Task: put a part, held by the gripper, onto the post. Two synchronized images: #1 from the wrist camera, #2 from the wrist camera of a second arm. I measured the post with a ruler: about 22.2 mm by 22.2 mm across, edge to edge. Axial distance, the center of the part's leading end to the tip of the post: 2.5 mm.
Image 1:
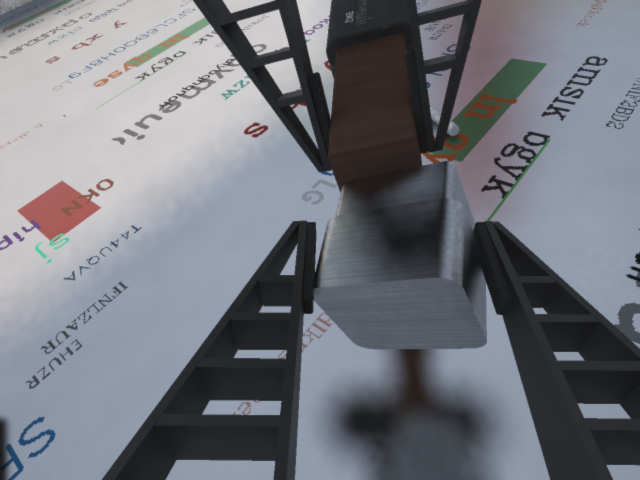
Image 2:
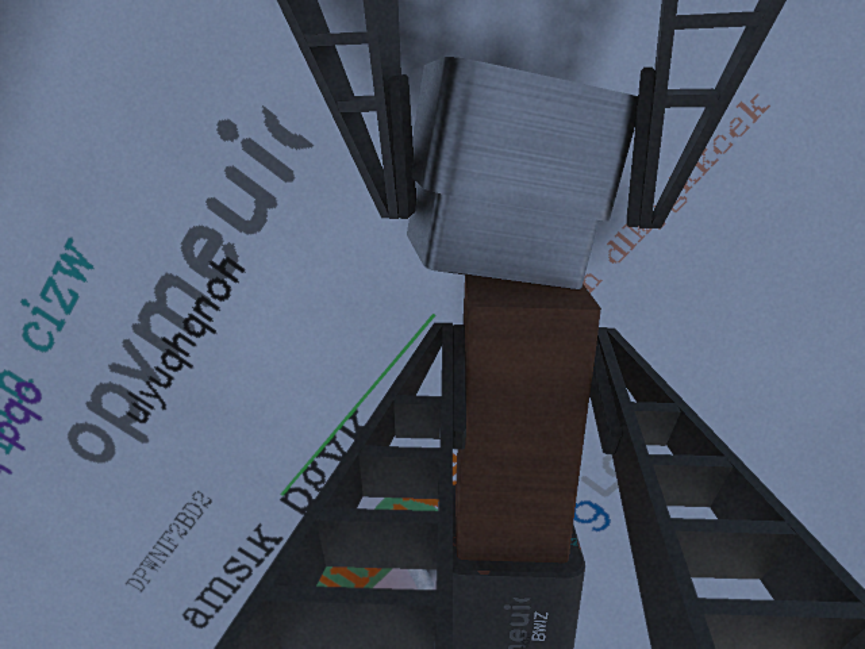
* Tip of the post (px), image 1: (379, 179)
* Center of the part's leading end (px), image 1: (411, 208)
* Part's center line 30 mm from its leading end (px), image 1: (400, 306)
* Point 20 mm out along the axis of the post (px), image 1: (380, 238)
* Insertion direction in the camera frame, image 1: [0.06, -0.77, 0.63]
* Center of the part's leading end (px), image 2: (487, 260)
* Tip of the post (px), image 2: (527, 288)
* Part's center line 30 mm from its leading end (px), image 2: (521, 100)
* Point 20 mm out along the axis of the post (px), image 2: (536, 176)
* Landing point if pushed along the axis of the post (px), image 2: (486, 272)
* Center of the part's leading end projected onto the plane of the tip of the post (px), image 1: (410, 202)

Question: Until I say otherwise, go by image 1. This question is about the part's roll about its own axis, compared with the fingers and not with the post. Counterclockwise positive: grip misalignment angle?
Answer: +26.1°

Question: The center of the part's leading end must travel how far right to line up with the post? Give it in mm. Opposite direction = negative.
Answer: -8

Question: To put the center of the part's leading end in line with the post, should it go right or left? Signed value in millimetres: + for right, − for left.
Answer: -8

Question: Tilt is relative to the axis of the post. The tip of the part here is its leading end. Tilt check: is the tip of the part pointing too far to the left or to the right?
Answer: right

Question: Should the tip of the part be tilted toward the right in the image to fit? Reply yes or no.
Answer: no

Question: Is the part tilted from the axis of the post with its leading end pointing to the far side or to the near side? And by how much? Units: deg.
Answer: Near side, 2.9°

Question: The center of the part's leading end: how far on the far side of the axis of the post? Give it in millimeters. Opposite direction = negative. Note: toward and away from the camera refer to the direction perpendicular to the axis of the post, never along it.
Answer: 9

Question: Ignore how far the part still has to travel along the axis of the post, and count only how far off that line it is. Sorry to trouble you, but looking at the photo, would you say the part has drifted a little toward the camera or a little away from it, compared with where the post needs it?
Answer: away

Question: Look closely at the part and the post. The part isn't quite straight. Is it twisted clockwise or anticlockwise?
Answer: anticlockwise

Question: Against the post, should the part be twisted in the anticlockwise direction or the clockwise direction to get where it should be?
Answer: clockwise

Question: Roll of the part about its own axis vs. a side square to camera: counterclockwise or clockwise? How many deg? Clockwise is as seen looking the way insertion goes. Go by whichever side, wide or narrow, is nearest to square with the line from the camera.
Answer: Counterclockwise, 21.7°
